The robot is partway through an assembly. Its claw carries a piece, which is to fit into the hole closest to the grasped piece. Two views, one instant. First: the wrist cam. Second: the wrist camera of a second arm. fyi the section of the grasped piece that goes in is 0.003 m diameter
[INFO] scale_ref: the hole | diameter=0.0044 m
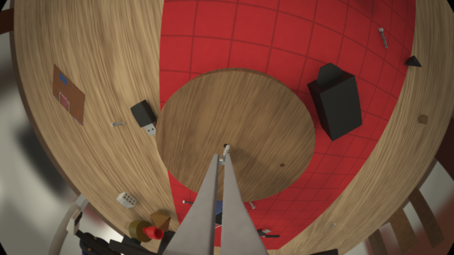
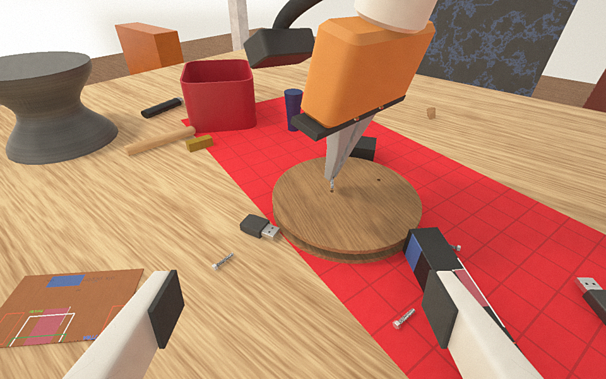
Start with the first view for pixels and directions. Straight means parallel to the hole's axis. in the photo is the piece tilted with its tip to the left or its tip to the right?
right
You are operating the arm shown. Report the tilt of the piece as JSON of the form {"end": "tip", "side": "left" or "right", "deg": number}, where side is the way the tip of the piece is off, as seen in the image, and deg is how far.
{"end": "tip", "side": "right", "deg": 9.2}
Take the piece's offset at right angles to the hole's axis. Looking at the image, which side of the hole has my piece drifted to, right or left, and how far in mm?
Right, 1.6 mm
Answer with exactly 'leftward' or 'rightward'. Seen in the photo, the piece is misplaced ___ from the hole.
rightward
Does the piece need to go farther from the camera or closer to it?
Farther from the camera, by 1.9 mm.
